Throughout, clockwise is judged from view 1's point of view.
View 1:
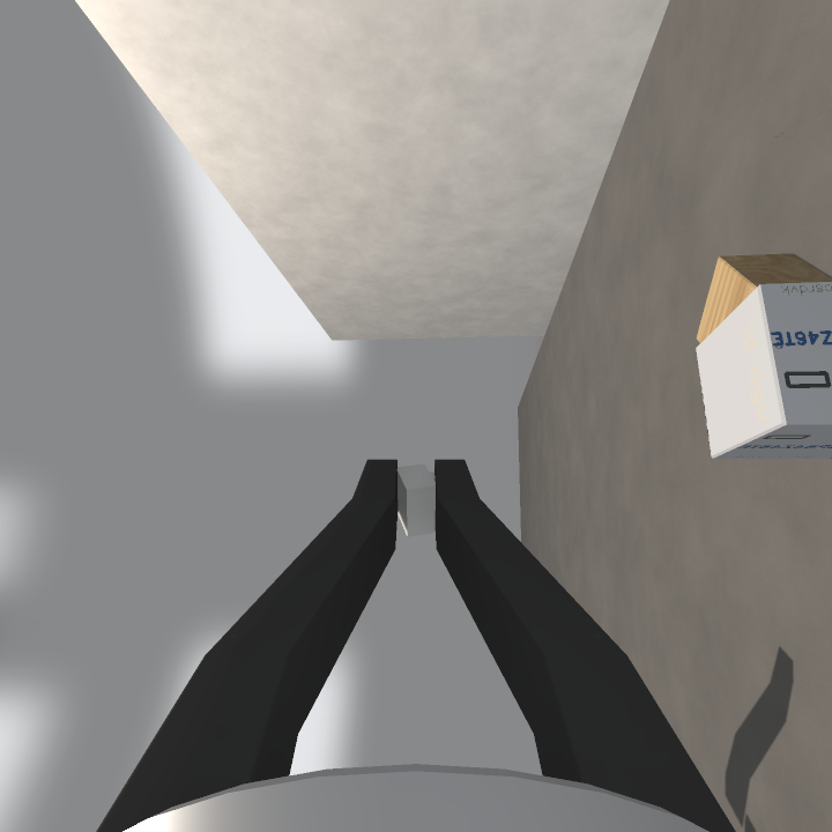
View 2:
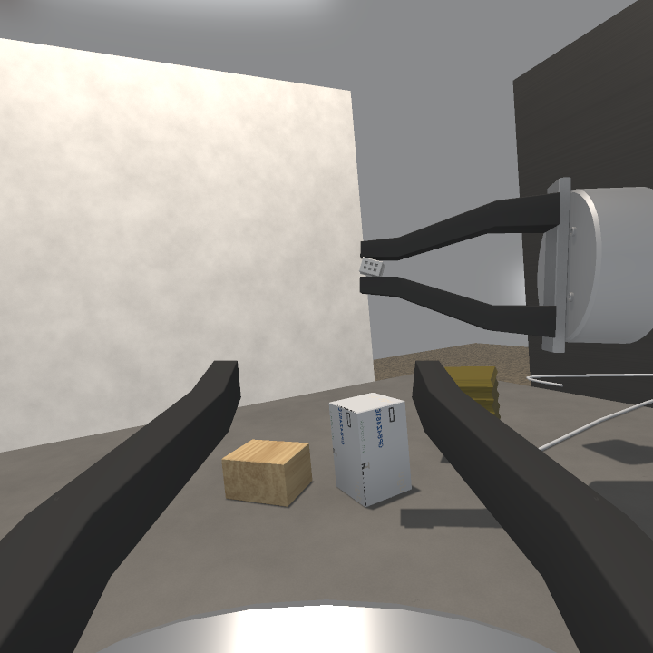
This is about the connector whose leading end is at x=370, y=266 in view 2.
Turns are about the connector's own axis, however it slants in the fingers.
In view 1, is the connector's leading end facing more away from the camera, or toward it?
Away

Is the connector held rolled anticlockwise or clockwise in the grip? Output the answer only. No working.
Anticlockwise

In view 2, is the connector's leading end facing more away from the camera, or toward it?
Toward
